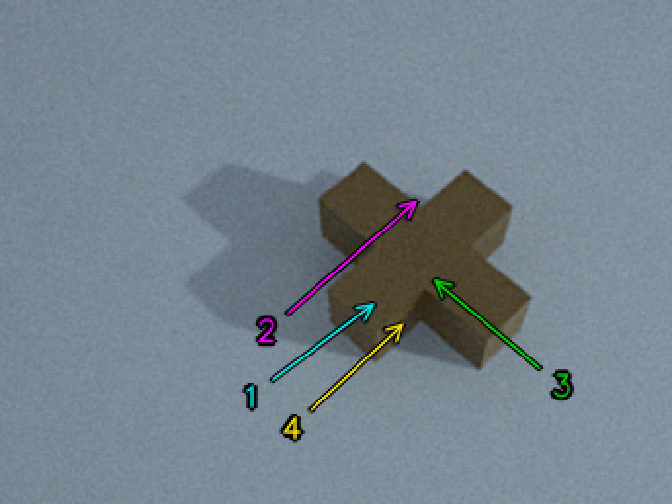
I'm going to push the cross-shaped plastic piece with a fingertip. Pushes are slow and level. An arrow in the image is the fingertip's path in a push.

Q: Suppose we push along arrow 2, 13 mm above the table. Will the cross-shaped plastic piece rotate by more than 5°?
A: Yes
